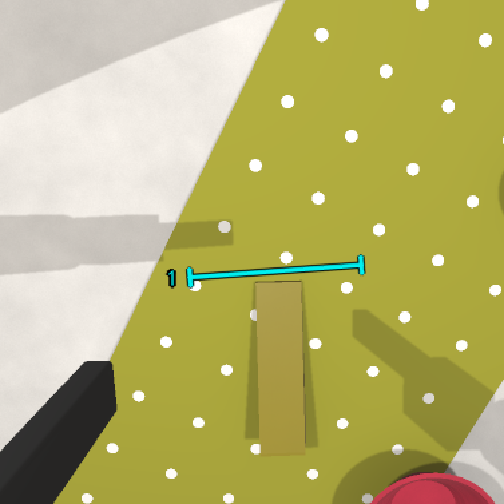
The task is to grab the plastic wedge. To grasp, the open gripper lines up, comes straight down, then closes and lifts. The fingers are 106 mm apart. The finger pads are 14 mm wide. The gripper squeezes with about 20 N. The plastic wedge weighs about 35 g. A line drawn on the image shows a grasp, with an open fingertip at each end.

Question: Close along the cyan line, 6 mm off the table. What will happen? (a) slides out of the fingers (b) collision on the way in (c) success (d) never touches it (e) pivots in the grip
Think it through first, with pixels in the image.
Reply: Open fingertips: (190, 277) and (361, 264)
Way in: clear.
Between the pads: nothing. They close 18 mm to the side of it.
Answer: d
